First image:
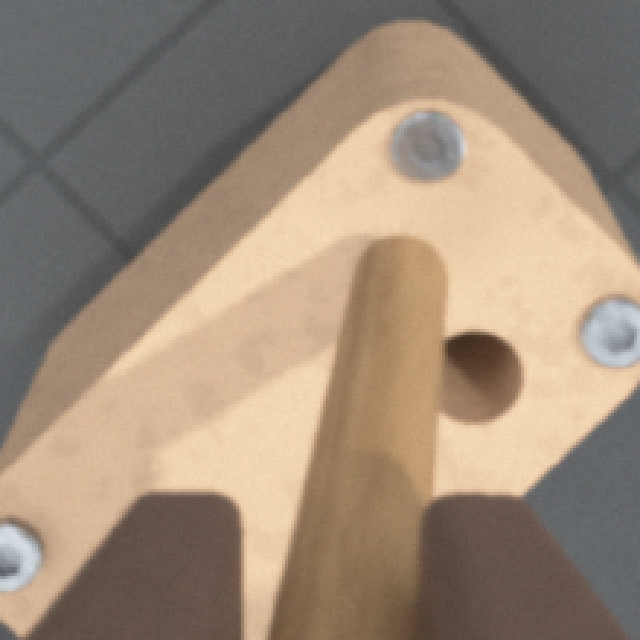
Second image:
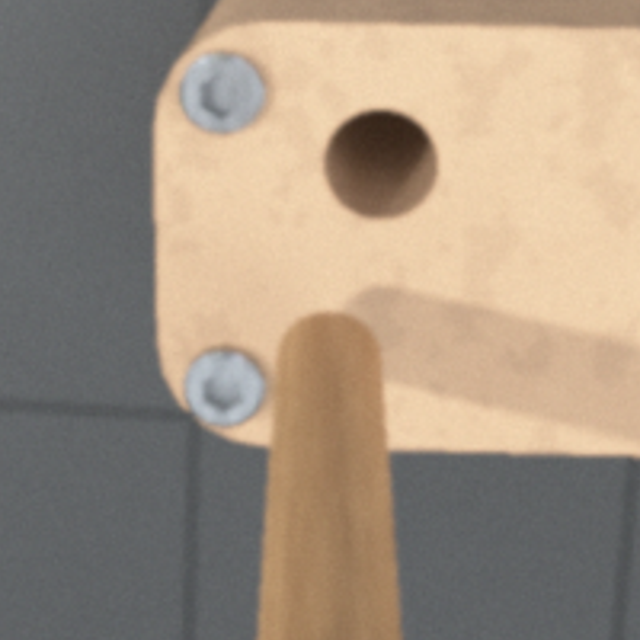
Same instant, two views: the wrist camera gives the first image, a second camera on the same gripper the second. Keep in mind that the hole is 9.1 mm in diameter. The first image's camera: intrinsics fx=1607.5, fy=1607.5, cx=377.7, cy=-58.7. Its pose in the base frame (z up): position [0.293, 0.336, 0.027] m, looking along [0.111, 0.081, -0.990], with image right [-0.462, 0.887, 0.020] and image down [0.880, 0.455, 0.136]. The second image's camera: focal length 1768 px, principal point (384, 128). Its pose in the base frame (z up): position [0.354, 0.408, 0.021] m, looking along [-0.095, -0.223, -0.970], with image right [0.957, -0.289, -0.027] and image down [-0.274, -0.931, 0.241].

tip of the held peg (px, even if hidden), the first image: (401, 275)
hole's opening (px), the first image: (474, 377)
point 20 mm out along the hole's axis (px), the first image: (494, 479)
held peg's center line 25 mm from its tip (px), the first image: (383, 395)
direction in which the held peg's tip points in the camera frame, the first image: [0.07, -0.13, 0.99]
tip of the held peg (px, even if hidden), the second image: (328, 354)
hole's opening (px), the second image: (380, 164)
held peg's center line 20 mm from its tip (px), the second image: (329, 482)
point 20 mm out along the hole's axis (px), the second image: (372, 241)
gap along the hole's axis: 6.7 mm
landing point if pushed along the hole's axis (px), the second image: (333, 324)
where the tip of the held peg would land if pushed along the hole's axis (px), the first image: (398, 250)
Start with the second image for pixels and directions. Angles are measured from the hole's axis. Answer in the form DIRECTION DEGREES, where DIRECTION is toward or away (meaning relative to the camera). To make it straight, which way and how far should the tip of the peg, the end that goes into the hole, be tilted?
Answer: away 3.2
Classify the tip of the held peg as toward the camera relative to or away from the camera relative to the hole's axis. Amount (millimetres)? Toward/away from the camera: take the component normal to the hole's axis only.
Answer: away, 13.8 mm
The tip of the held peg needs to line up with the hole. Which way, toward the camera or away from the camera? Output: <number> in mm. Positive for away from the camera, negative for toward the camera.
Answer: -13.8
